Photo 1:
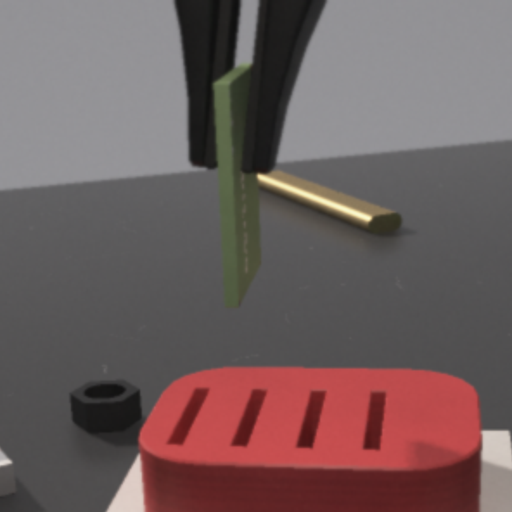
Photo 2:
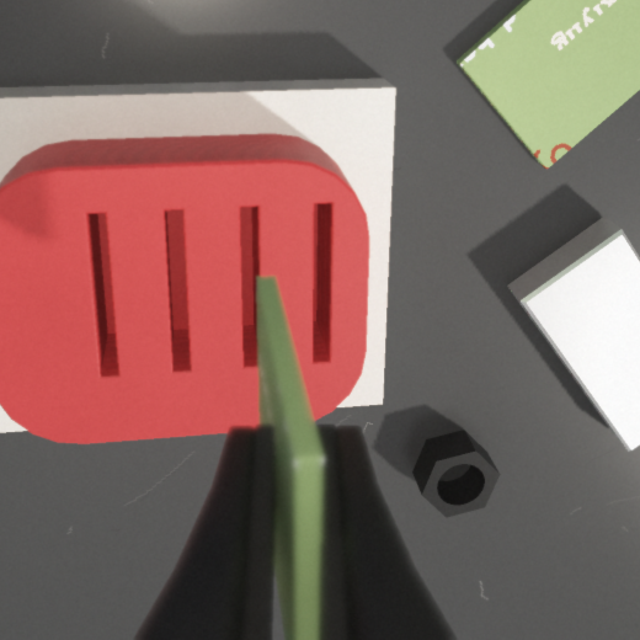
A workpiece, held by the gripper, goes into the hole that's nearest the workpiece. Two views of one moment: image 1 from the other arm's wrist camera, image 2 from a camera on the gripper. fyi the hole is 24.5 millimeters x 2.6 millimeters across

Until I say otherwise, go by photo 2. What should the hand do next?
It's lined up and straight, so slide it straight in.
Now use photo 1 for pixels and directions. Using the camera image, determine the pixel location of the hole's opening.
(250, 415)
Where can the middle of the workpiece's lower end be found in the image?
(244, 285)
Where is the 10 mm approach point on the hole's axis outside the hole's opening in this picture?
(248, 357)
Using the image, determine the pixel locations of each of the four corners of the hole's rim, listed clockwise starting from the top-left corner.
(253, 388), (268, 388), (247, 446), (230, 445)
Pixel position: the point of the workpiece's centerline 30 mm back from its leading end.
(235, 86)
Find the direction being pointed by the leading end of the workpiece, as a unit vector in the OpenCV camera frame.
[0.05, 0.93, 0.38]
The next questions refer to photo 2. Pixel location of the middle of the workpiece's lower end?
(267, 372)
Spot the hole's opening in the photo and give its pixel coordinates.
(250, 289)
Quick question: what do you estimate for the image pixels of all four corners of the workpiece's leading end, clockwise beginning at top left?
(256, 275), (275, 274), (277, 460), (259, 461)
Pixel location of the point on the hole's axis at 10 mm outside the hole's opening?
(256, 323)
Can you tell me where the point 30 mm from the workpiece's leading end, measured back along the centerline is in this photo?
(304, 570)
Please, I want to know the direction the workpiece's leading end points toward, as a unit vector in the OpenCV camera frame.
[-0.13, -0.32, 0.94]
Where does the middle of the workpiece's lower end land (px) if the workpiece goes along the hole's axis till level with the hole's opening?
(251, 289)
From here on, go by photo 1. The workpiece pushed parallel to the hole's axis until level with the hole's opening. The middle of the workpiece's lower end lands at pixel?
(249, 415)
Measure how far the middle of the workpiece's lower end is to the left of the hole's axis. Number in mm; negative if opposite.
+0.2
